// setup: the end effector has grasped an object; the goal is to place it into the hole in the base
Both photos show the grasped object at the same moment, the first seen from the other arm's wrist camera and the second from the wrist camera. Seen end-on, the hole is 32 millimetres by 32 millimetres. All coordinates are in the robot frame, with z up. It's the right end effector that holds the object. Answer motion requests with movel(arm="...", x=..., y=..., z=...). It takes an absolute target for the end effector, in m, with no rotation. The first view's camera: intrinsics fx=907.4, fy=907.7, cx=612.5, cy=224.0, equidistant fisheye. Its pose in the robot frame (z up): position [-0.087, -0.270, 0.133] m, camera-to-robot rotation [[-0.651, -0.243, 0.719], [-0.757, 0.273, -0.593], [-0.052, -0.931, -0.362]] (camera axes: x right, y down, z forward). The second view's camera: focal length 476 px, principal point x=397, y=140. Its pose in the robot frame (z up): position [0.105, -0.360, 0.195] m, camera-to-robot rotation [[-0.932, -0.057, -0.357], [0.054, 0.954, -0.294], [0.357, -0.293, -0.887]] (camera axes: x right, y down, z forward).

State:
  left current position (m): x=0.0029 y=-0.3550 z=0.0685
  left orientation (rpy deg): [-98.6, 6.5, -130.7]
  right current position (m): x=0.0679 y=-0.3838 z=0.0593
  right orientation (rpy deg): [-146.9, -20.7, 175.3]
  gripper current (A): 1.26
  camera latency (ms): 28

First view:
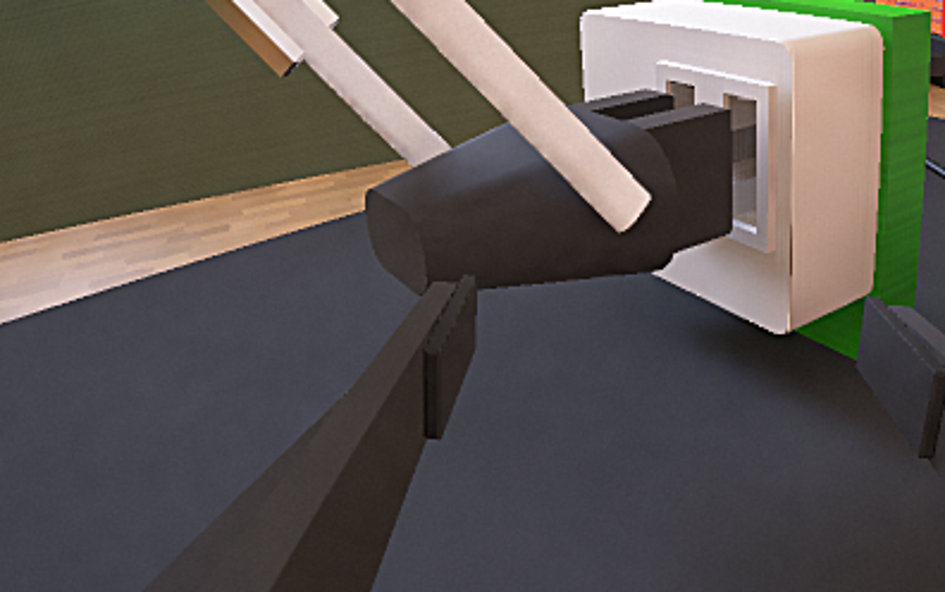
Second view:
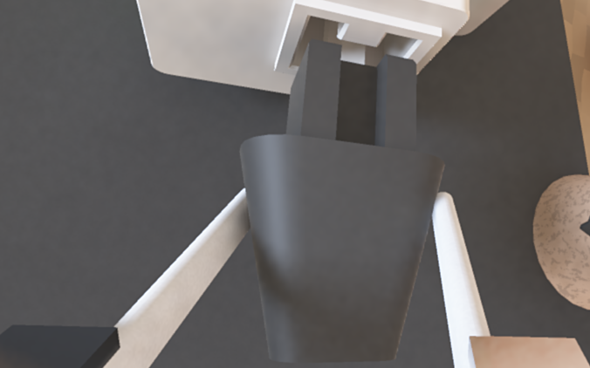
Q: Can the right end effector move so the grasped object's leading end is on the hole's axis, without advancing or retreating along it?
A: movel(arm="right", x=0.0678, y=-0.3838, z=0.0591)

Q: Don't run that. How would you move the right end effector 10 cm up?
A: movel(arm="right", x=0.0679, y=-0.3838, z=0.1593)

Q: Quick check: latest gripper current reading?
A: 1.26 A
